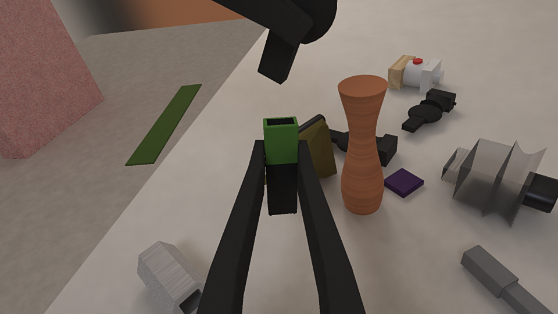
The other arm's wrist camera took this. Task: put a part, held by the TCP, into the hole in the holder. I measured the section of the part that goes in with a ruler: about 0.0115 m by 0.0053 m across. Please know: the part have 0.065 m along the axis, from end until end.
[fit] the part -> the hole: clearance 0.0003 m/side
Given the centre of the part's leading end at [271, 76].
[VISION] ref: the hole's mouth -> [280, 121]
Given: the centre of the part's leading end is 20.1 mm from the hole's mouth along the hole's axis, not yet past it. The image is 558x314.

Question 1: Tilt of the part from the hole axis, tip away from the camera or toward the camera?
Away

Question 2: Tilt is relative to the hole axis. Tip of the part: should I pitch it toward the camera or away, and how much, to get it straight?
Toward, 10°

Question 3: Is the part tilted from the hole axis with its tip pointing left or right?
Left

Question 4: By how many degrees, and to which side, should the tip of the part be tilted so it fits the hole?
18° to the right

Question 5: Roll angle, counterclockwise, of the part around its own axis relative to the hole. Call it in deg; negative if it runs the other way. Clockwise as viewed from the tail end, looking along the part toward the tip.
-31

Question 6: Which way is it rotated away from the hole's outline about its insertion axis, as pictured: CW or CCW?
CW

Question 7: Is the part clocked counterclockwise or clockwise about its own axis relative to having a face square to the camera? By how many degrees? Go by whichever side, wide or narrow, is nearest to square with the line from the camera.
18 deg clockwise

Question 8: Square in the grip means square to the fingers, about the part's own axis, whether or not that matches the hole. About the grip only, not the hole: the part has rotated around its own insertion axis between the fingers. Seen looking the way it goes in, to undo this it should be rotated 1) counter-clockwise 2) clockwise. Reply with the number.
1

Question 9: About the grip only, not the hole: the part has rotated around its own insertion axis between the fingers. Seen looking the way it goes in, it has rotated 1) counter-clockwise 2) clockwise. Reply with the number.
2
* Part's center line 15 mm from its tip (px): [282, 43]
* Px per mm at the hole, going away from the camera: 1.1
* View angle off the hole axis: 62 deg
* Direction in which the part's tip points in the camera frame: [-0.30, 0.68, 0.67]
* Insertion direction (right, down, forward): [0.02, 0.82, 0.57]
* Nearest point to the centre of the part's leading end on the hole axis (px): [279, 78]
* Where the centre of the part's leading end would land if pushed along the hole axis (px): [273, 119]
